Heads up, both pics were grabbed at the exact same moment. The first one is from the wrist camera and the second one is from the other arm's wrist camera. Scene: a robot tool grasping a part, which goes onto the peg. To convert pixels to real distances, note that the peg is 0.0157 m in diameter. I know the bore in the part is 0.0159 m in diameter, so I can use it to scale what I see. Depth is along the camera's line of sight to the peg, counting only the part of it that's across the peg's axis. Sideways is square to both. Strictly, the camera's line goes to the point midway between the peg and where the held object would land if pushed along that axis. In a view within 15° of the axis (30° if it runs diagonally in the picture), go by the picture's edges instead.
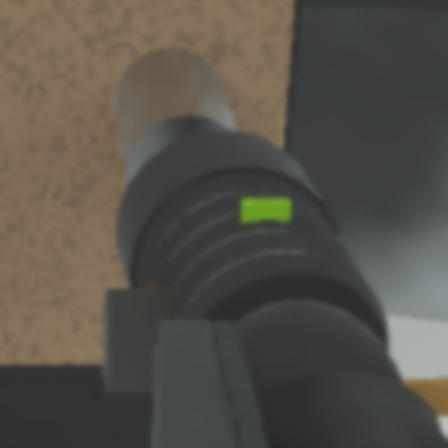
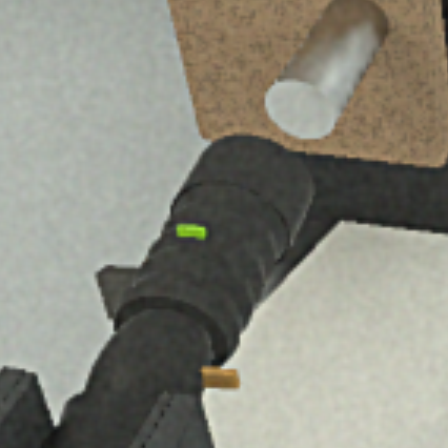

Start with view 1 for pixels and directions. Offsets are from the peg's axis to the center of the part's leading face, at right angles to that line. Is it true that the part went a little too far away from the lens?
No

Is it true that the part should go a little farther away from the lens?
Yes
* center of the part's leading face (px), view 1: (214, 225)
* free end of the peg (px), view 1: (187, 174)
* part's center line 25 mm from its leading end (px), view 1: (258, 315)
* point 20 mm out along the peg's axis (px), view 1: (202, 233)
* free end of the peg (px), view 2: (300, 110)
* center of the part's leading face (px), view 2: (256, 179)
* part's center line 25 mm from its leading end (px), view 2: (202, 280)
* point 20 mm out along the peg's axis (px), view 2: (257, 177)
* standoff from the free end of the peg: 22 mm
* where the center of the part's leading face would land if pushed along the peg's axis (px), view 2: (304, 104)
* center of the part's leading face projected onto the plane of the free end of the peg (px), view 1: (197, 161)
